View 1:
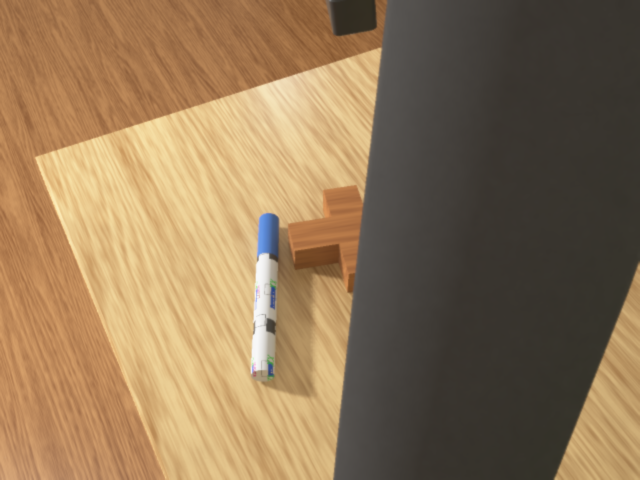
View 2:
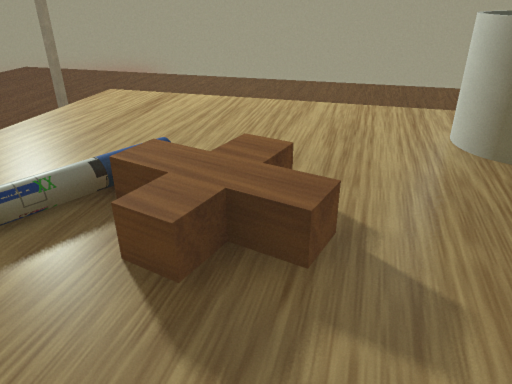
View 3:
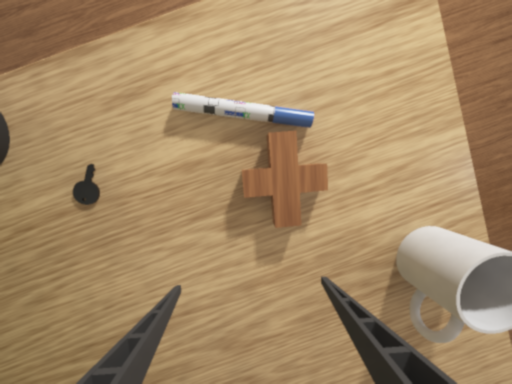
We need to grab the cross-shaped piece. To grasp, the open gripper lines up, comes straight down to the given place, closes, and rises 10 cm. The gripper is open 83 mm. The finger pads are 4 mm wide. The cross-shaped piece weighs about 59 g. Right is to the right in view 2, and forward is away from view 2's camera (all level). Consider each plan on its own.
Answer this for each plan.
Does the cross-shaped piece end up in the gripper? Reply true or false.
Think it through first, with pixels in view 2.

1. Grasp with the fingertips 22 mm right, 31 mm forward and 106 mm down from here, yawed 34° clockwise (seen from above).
Open fingertips: (226, 254) and (430, 206)
Their height above the table: 13 mm
Way in: clear.
The fingers overlap it by 11 mm from their tips.
They meet a corner or a slope.
That's too steep for friction to hold.
Answer: false

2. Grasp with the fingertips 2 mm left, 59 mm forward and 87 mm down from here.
Open fingertips: (198, 187) and (314, 122)
Their height above the table: 32 mm
Way in: clear.
Between the pads: nothing. They close 9 mm short of it.
Answer: false

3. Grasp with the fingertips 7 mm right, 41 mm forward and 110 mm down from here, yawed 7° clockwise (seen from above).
Open fingertips: (217, 277) and (347, 186)
Their height above the table: 8 mm
Way in: clear.
The fingers overlap it by 15 mm from their tips.
Width at the pads: 27 mm
Once gripped, the pads press on it about 10° from head-on.
Weight: about 59 g
Center of mass: (218, 193), 36 mm horizontally from the middle of where it's gripped
The pads can hold that.
Answer: true

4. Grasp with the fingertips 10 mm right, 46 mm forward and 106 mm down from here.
Open fingertips: (237, 263) and (341, 171)
Their height above the table: 12 mm
Way in: clear.
The fingers overlap it by 11 mm from their tips.
Width at the pads: 27 mm
Once gripped, the pads press on it about 5° from head-on.
Weight: about 59 g
Center of mass: (218, 193), 35 mm horizontally from the middle of where it's gripped
The pads can hold that.
Answer: true
